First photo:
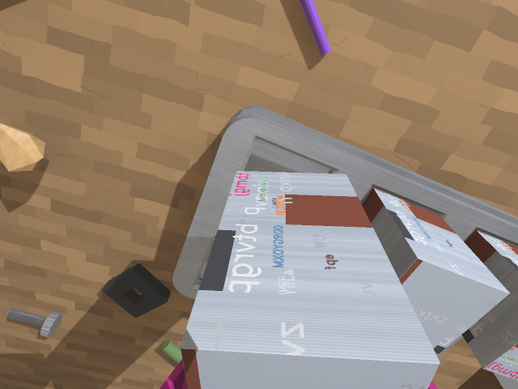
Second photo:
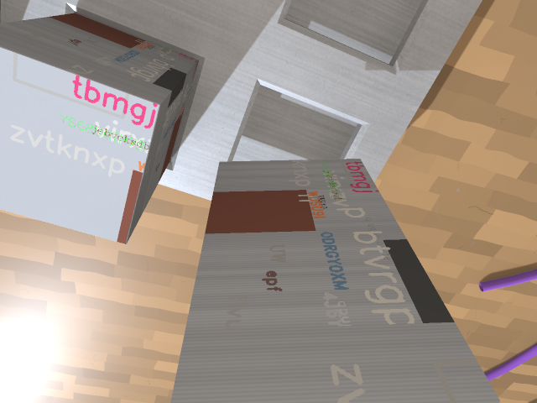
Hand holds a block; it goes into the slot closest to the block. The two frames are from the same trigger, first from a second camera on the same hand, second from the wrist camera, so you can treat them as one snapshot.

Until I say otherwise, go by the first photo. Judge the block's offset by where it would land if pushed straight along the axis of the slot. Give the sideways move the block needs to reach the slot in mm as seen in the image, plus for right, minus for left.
-4 mm

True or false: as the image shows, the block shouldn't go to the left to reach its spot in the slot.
False

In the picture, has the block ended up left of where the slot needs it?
No

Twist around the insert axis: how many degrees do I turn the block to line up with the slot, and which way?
22°, clockwise

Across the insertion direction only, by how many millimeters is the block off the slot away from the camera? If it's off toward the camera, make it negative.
-6 mm

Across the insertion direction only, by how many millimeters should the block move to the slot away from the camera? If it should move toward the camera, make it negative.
+6 mm

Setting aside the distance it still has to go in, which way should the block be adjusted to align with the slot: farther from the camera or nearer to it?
Farther
